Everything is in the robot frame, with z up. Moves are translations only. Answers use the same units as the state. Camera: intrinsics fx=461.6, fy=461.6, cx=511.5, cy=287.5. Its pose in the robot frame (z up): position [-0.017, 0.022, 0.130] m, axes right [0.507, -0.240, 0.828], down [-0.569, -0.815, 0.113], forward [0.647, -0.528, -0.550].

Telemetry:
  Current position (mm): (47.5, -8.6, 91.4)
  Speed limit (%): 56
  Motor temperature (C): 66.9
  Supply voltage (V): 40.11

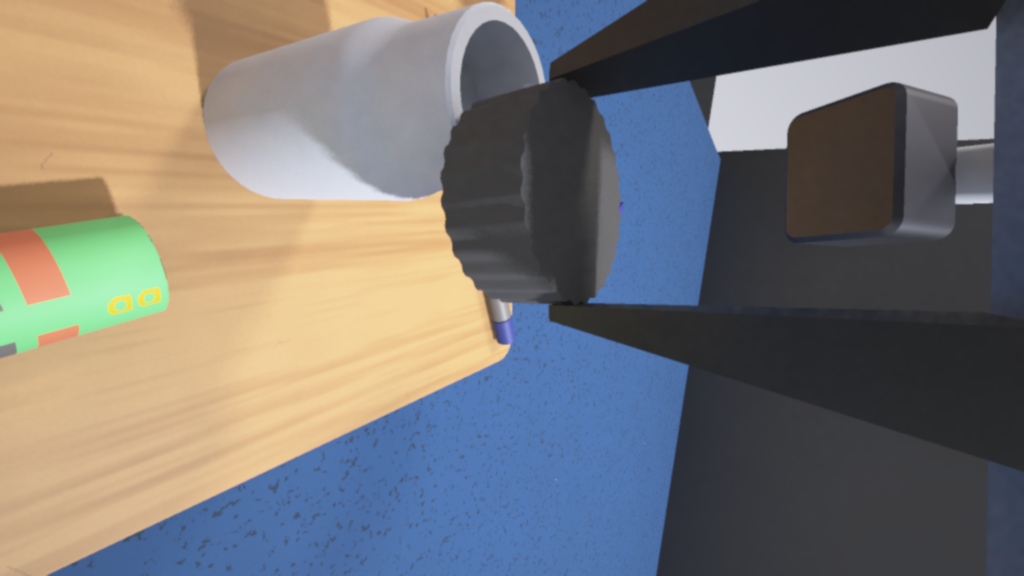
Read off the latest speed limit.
56%
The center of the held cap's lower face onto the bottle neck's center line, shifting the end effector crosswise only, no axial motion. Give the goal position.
(58.9, 6.8, 91.4)
